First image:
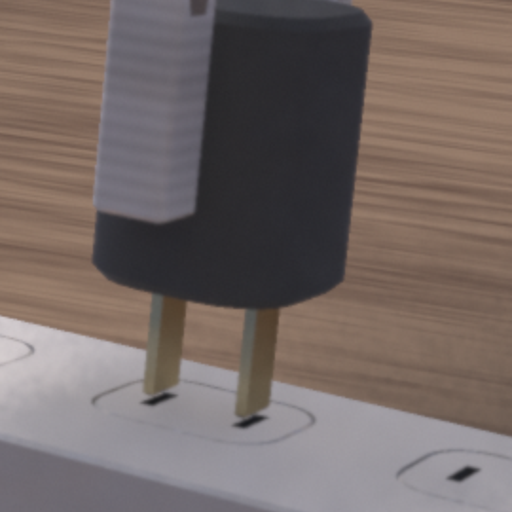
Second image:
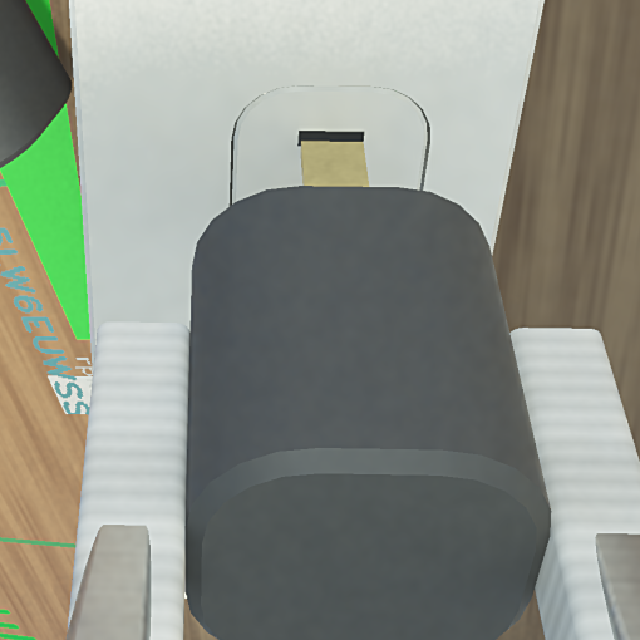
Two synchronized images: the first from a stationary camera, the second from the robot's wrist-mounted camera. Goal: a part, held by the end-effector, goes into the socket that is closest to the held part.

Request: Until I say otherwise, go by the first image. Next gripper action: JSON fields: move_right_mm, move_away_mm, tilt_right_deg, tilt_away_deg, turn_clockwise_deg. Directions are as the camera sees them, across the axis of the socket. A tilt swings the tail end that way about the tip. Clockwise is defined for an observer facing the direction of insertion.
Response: {"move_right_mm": -0.1, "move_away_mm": 0.0, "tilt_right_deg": 0, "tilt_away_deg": 0, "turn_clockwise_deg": 0}
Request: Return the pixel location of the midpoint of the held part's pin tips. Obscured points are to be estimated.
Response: [205, 401]
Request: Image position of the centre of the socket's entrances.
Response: [204, 410]
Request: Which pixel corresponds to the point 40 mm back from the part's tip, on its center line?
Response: [238, 77]
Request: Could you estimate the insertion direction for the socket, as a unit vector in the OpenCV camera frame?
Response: [-0.11, 0.98, 0.18]
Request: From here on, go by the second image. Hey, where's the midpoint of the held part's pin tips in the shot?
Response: [327, 194]
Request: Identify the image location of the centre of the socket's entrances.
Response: [326, 188]
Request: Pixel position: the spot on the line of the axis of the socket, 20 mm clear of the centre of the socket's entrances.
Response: [338, 315]
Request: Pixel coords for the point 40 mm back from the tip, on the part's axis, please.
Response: [355, 487]
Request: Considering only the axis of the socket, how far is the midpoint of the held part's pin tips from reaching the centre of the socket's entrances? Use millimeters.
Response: 1.1 mm
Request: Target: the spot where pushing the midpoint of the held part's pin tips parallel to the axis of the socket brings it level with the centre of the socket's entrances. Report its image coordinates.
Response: [326, 188]
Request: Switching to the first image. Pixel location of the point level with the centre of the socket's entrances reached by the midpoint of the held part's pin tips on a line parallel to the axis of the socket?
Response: [204, 410]
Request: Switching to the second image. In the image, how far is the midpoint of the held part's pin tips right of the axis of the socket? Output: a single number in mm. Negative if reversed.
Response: 0.0
